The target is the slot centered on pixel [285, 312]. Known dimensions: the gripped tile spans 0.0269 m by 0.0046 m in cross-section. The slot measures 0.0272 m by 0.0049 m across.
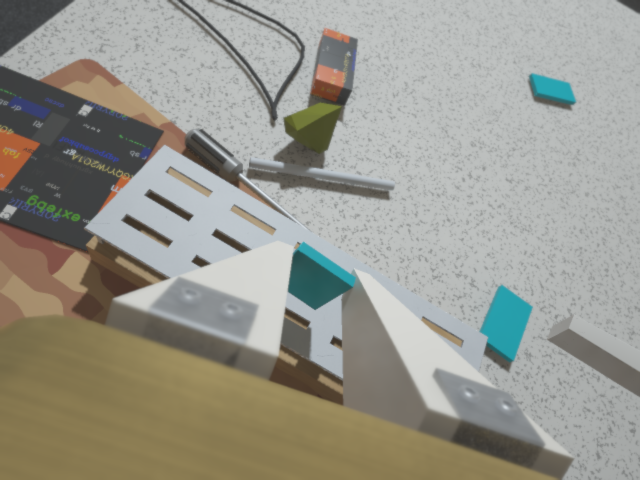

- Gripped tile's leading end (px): (294, 291)
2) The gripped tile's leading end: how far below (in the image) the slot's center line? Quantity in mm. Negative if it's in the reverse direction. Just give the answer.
-6.9
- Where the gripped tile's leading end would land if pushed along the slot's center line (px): (289, 299)
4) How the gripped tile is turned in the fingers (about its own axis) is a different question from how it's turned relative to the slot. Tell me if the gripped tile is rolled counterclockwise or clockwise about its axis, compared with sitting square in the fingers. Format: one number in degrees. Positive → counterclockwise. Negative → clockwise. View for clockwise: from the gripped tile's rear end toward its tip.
-12
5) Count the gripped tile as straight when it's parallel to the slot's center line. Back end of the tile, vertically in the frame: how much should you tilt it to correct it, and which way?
6°, up
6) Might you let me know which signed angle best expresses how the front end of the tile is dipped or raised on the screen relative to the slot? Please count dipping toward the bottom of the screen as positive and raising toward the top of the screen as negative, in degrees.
-6°
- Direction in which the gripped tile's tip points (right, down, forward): [-0.33, 0.33, 0.88]
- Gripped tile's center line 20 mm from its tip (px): (307, 281)
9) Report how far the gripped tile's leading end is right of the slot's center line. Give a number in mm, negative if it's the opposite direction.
1.4
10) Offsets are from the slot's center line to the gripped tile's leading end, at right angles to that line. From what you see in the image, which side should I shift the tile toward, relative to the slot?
The left
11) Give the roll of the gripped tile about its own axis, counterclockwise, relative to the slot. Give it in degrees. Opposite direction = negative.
-1
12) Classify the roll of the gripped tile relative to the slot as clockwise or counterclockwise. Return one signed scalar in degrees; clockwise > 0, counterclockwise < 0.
1
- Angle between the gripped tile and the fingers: 39°
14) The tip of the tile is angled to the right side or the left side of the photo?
It is angled to the left side.
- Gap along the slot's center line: 12.3 mm
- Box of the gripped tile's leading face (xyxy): [269, 272, 319, 310]
